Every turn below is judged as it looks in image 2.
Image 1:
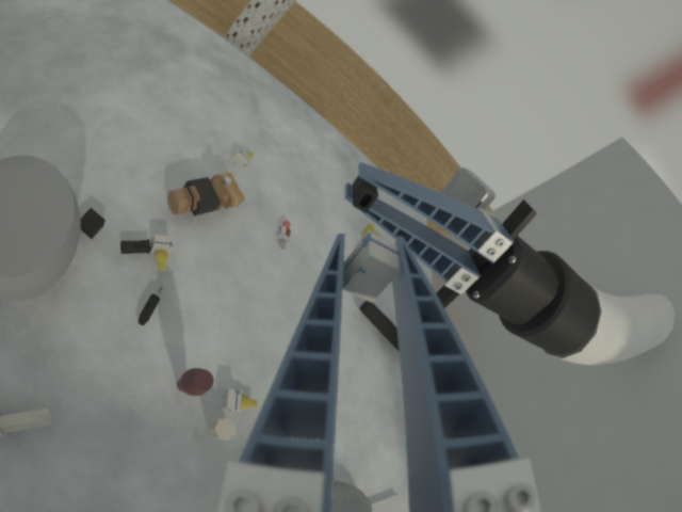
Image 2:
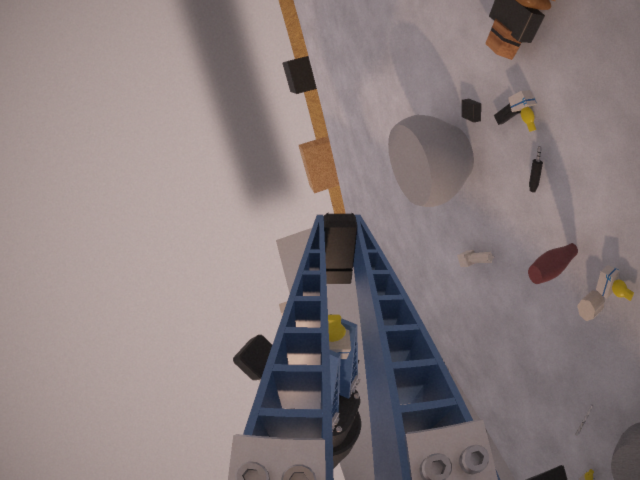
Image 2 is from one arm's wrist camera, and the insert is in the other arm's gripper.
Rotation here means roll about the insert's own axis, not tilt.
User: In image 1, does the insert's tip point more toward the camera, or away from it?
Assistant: away

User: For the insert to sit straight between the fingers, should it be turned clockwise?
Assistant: yes
